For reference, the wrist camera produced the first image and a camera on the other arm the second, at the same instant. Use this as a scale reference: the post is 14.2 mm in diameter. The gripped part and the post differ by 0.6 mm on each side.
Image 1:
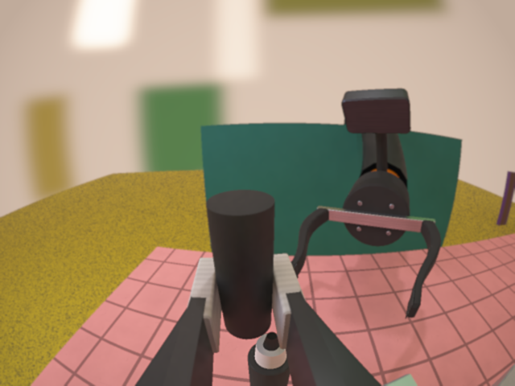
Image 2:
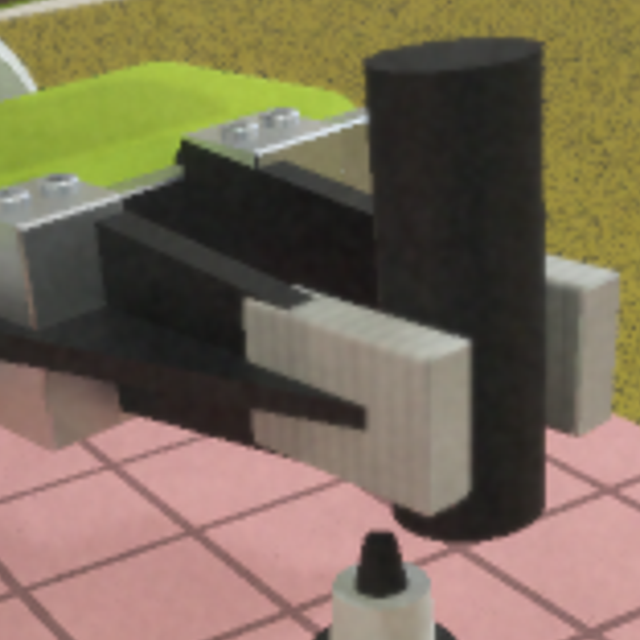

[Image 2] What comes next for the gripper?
Tilt the gripped part's rear end 2.2 degrees to the right and 2.5 degrees toward the viewer, pivoting on its lower end. Shift the gripped part 11.2 mm to the left and 2.0 mm toward the viewer. Then guide it straight on.
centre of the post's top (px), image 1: [271, 335]
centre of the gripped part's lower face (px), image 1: [247, 321]
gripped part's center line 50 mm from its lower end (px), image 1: [240, 212]
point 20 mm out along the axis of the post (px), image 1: [273, 302]
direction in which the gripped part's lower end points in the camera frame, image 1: [0.03, 0.94, 0.33]
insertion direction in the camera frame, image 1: [0.03, 0.96, 0.27]
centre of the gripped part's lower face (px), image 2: [468, 509]
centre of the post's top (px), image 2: [379, 537]
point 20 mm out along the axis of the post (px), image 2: [375, 391]
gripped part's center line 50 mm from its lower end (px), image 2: [454, 90]
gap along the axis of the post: 2.8 mm
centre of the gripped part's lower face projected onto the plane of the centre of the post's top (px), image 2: [467, 528]
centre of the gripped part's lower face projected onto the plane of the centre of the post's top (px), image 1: [248, 325]
